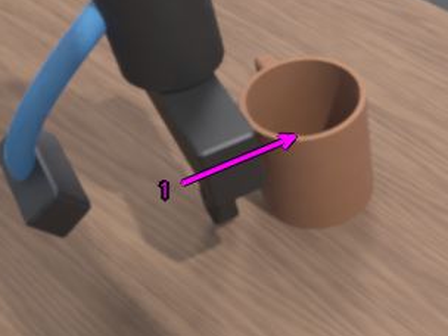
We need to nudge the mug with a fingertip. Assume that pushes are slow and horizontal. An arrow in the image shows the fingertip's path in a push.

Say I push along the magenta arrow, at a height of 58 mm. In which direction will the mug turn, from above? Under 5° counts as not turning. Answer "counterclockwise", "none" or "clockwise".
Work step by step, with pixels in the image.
The push goes from (183, 182) to (293, 137).
In the image, it goes mostly right.
The center of mass is at (308, 145). Projected to the push's height, it's at (303, 118).
The push's line passes below the center of mass.
Pushing right, below the center of mass, turns it counterclockwise.
Answer: counterclockwise
